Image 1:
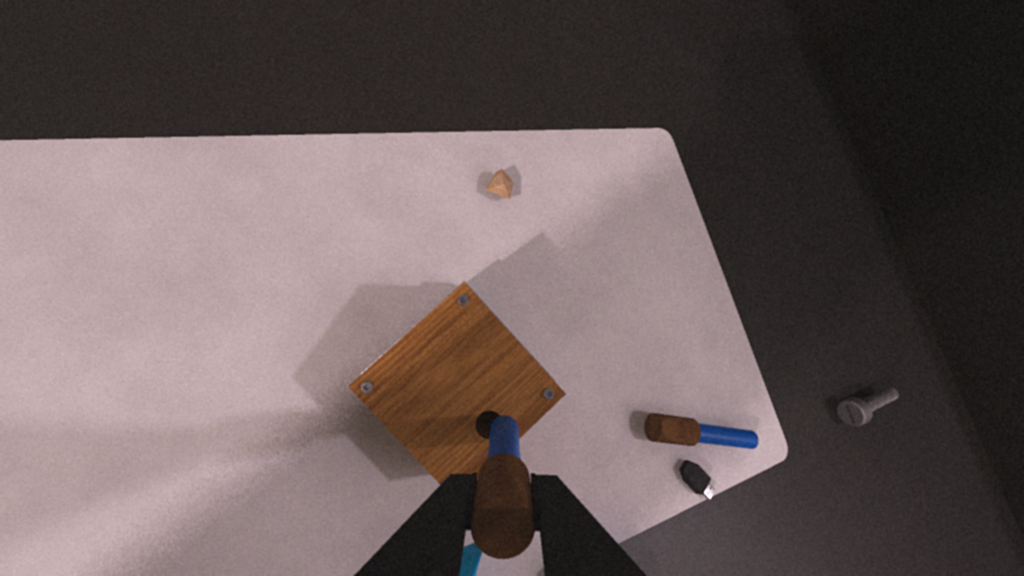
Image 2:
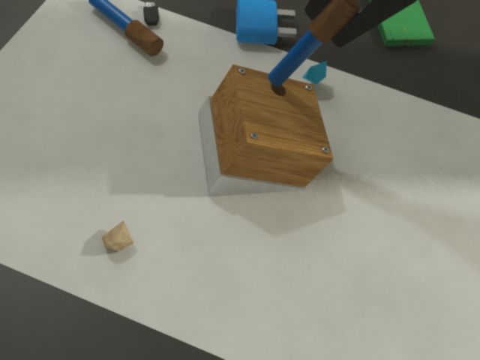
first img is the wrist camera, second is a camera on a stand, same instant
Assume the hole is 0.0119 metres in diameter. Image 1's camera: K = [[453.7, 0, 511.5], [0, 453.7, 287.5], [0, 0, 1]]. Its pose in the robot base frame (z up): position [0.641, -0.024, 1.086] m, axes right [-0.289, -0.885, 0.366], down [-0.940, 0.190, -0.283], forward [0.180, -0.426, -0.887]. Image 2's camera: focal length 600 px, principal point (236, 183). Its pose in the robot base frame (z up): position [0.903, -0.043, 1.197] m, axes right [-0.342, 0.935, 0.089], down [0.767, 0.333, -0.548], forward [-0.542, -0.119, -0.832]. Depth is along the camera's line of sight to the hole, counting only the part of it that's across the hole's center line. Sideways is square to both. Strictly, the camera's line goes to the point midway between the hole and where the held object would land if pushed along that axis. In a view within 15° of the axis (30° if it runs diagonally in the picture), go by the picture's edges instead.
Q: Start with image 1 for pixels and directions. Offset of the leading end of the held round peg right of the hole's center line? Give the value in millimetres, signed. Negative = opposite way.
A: 5.7
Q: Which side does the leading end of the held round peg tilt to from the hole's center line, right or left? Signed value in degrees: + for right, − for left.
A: 6
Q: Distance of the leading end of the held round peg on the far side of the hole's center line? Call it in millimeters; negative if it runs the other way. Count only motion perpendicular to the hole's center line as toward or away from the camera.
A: 2.8
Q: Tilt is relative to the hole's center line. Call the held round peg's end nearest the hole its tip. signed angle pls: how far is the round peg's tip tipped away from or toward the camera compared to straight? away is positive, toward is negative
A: -2°
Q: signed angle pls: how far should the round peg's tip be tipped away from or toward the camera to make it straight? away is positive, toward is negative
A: +2°
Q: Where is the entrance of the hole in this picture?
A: (489, 424)
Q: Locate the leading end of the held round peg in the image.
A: (504, 428)
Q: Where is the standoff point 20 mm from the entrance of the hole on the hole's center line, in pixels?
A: (492, 438)
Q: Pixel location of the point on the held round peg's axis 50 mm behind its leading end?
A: (503, 481)
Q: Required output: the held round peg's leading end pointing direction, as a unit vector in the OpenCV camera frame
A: [-0.01, -0.02, 1.00]
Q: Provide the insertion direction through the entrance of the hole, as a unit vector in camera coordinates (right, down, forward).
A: [-0.11, 0.04, 0.99]
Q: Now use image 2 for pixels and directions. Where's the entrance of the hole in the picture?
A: (278, 89)
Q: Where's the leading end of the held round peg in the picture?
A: (274, 80)
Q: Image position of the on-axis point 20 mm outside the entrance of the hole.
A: (293, 69)
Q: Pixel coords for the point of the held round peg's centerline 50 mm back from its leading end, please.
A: (321, 30)
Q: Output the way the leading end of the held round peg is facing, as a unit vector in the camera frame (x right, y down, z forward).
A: [-0.54, 0.50, 0.68]
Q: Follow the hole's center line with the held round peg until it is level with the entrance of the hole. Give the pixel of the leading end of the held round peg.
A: (272, 82)
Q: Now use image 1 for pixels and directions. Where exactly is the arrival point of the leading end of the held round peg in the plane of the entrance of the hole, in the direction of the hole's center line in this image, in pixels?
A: (504, 427)
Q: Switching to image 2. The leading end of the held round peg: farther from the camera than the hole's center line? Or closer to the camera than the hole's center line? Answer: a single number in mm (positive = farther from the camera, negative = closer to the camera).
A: 1.9
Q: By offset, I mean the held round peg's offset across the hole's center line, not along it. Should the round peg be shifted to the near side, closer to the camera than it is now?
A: Yes
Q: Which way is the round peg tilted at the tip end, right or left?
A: Left
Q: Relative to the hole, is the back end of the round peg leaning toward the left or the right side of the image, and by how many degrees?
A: Toward the right side, 6 degrees
